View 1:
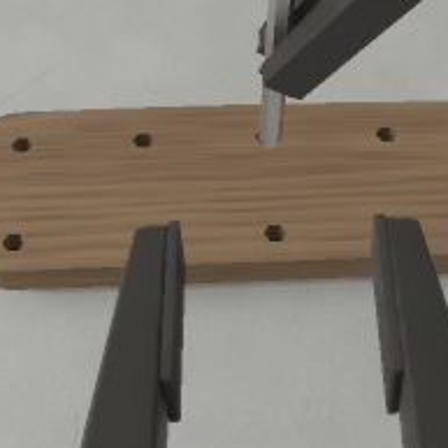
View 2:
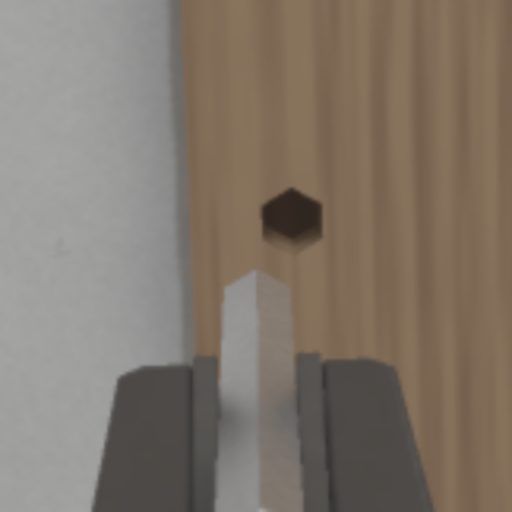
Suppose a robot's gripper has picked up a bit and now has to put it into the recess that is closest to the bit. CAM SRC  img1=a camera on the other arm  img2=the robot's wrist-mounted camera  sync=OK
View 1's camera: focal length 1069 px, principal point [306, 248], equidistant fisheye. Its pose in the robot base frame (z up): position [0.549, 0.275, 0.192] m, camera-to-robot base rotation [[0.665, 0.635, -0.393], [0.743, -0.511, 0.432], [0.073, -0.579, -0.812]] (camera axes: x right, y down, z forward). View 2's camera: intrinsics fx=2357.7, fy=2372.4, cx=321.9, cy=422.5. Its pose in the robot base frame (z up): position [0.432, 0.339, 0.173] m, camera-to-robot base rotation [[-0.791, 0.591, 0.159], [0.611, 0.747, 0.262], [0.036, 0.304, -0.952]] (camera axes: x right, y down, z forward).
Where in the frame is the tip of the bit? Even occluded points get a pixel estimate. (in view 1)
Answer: [270, 140]
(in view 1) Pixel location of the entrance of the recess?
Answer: [275, 233]
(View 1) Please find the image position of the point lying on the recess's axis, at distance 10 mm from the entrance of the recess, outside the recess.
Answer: [277, 204]
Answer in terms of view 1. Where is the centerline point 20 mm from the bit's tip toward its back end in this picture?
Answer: [276, 65]
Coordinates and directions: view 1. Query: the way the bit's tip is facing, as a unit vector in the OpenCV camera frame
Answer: [-0.08, 0.57, 0.82]
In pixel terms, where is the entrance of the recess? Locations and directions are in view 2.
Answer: [292, 222]
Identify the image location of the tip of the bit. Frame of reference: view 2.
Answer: [257, 304]
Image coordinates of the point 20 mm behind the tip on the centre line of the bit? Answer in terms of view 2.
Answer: [258, 410]
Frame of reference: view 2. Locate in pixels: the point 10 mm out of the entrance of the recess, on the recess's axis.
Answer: [295, 255]
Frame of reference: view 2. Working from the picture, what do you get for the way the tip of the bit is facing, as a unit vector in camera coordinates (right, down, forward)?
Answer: [-0.03, -0.31, 0.95]
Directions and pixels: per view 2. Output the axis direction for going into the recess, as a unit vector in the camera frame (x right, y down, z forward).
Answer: [-0.04, -0.30, 0.95]
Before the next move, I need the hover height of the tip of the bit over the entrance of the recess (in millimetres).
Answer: 33.4
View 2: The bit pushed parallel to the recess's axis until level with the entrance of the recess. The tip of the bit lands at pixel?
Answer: [252, 183]
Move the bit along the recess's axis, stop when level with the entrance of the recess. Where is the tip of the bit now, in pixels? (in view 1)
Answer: [262, 243]
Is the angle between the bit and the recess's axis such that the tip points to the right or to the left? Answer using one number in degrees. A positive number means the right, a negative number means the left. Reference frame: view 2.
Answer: 0.4
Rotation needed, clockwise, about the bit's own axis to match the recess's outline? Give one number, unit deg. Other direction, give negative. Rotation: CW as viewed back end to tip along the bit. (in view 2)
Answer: 0.0
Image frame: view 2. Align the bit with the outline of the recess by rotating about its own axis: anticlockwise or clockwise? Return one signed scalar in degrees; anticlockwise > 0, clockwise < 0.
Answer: 0.0
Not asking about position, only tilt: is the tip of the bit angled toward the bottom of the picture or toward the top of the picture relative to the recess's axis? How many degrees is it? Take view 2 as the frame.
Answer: 0.3 degrees up
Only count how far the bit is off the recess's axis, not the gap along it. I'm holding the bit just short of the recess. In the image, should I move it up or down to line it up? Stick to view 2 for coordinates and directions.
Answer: down
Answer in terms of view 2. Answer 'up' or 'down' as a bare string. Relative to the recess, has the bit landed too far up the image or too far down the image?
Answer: up
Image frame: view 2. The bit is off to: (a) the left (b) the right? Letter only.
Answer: a
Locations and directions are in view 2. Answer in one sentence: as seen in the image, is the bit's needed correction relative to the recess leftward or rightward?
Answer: Its needed correction is rightward.
